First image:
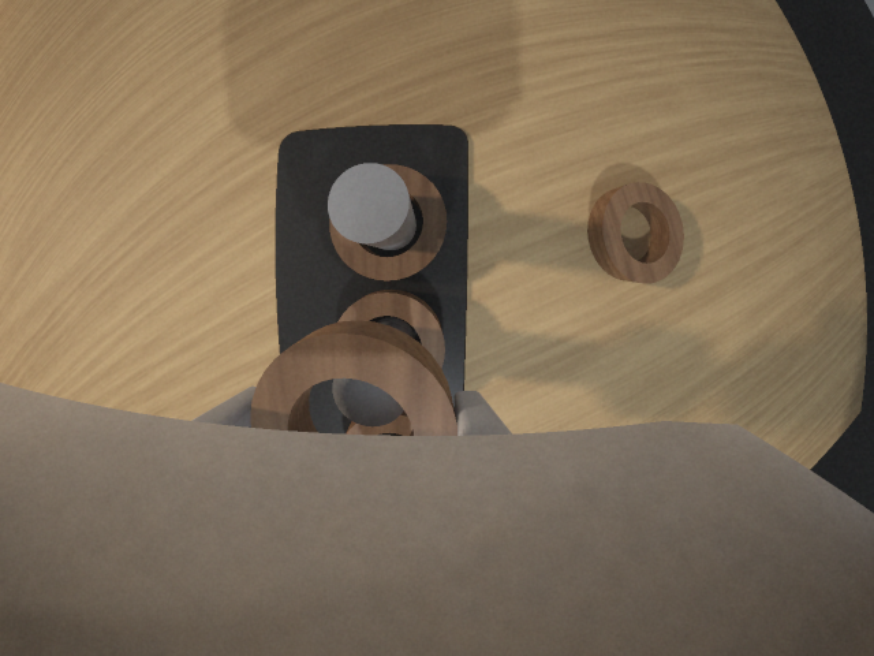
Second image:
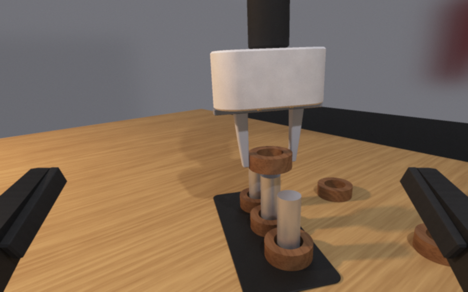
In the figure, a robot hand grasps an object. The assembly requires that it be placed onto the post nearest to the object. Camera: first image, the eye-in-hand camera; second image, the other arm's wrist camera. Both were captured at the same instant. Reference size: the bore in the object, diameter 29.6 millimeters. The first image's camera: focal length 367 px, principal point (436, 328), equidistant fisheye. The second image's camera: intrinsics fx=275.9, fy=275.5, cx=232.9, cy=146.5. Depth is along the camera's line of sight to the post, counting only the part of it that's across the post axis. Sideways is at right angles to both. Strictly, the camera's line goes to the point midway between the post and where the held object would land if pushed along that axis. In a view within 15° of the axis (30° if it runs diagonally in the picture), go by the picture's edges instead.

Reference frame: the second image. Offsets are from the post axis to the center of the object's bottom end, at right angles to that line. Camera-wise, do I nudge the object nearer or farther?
farther
